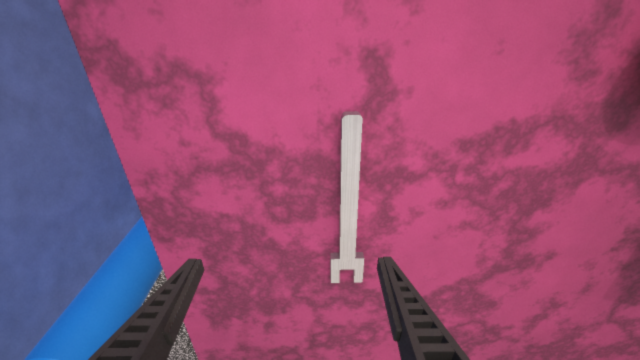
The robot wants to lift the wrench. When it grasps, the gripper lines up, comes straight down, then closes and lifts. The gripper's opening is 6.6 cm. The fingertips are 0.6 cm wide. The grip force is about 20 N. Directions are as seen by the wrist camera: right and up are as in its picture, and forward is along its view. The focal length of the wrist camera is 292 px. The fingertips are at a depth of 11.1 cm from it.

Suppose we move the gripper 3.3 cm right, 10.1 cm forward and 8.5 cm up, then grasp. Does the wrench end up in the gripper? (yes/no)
no

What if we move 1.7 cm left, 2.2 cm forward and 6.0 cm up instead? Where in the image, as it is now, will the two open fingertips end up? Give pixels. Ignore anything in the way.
[185, 118] and [331, 117]

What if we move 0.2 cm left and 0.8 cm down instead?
[197, 285] and [371, 283]
